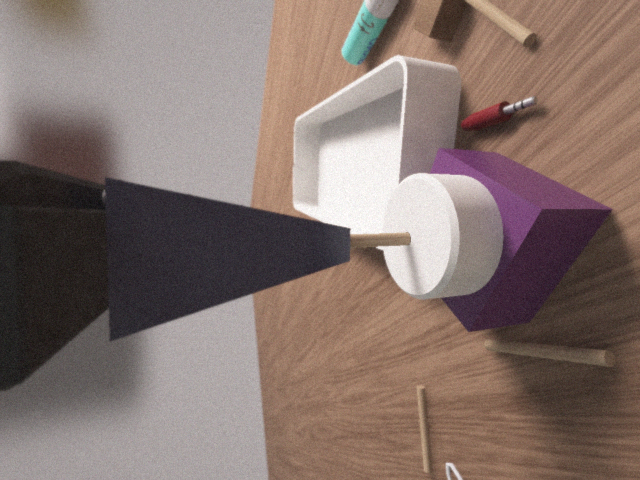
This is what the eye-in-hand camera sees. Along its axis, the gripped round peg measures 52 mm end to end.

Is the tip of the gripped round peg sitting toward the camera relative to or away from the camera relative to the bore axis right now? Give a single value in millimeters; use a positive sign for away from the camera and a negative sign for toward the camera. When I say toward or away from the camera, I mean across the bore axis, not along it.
-0.1
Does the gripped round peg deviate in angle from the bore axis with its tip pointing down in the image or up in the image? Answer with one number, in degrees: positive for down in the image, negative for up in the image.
-0.1
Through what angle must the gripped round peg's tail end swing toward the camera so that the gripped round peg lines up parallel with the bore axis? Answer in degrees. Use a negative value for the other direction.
0.1
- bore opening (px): [407, 238]
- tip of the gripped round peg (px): [406, 238]
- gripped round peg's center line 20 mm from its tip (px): [361, 240]
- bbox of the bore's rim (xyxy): [403, 231, 411, 245]
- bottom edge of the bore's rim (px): [407, 245]
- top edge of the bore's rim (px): [406, 231]
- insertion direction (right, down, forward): [0.94, -0.03, 0.33]
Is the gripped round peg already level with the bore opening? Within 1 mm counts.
yes
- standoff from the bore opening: 0.2 mm
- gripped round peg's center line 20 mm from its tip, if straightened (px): [361, 240]
